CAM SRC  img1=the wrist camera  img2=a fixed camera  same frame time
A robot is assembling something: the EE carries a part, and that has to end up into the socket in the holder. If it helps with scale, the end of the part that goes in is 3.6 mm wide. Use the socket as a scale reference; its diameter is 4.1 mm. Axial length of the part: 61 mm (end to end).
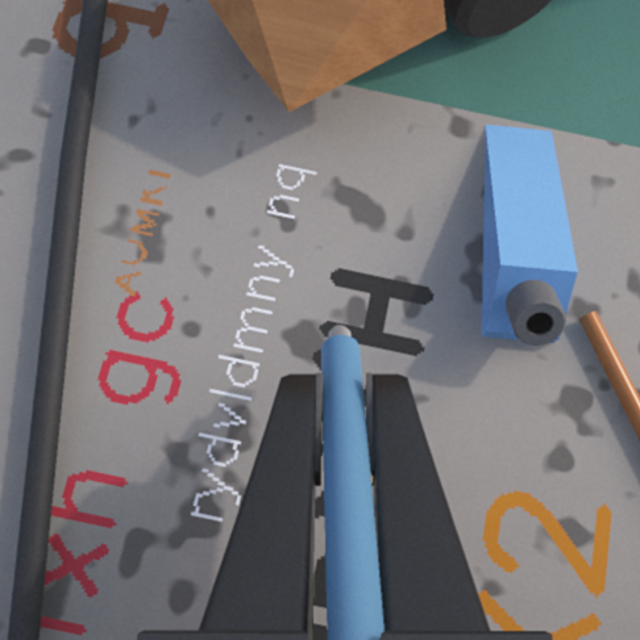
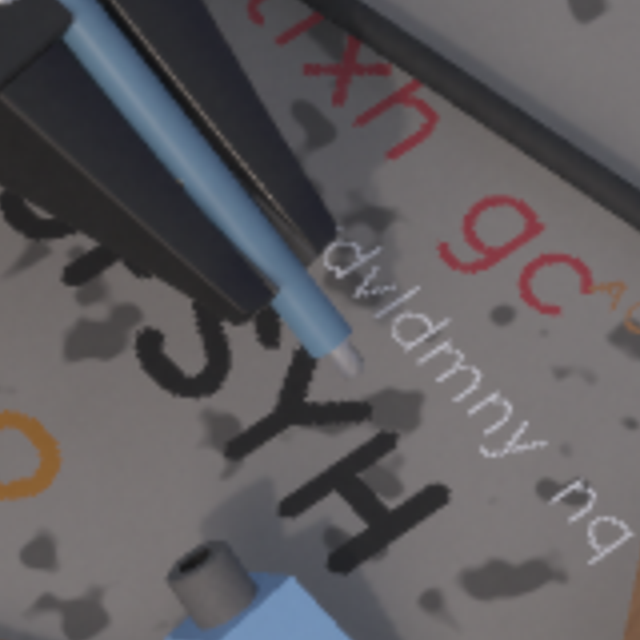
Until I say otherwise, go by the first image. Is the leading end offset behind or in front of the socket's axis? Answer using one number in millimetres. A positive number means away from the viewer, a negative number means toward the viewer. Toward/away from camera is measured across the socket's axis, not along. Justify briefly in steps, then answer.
The first image: leading end at [339, 331], socket at [539, 324]
The second image: leading end at [356, 373], socket at [195, 560]
Let g be the gap along the axis, d the offset away from the first image's camera, and s the offset to the right in the first image
s ≈ -31.6 mm
In the first image it looks -9.9 mm out along the axis: 0.55 g + 0.82 d + 0.17 s = -9.9
In the second image it looks 7.7 mm out along the axis: 0.94 g + 0.25 d - 0.21 s = 7.7
Solving: g = 3.2 mm, d = -7.6 mm
So: -7.6
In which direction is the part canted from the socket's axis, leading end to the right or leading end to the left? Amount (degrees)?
1° left
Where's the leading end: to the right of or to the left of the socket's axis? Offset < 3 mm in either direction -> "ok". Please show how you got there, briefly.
Leading end at [339, 331], socket at [539, 324]
Gap along the axis ≈ 3.2 mm
Pushed straight in, it lands at [339, 321]
Its miss has a component of 196.1 px to the left
Scale that way ≈ 6.2 px/mm
Offset = 196.1 / 6.2 = 31.6 mm
So: left
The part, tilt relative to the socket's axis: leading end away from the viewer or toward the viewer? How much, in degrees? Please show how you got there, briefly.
If it were straight, the part would be seen about 31° from end-on
It's seen about 35° from end-on
Its back end leans 35 - 31 = 4° away from the viewer, so its leading end points toward the viewer
So: 4° toward
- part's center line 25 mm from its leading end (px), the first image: [345, 439]
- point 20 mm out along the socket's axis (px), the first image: [568, 396]
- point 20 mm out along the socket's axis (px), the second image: [104, 430]
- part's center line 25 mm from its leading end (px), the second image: [234, 218]
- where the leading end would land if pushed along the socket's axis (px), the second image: [370, 393]
